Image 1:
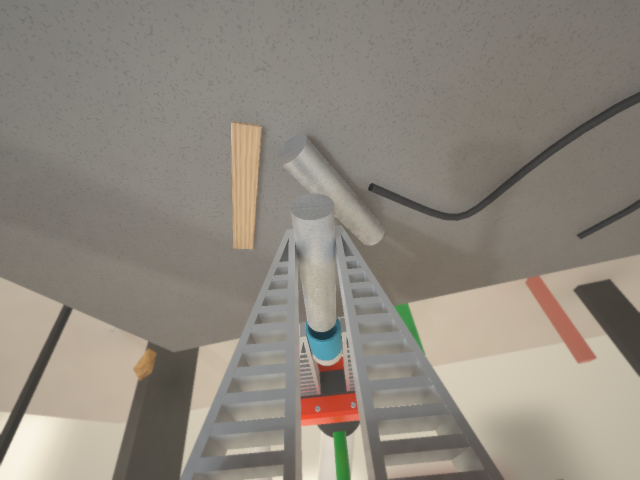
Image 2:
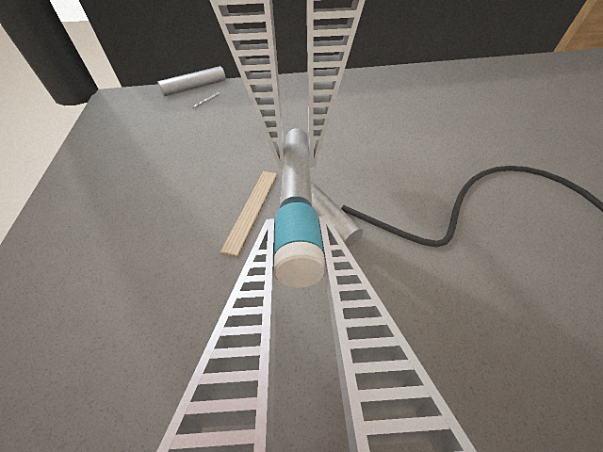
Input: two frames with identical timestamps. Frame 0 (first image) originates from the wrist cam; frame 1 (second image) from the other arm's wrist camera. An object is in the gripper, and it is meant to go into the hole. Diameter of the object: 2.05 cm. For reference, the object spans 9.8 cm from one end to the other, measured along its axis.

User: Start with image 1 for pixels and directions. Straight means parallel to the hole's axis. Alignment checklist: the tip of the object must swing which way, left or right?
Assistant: right
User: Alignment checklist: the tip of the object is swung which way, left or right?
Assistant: left
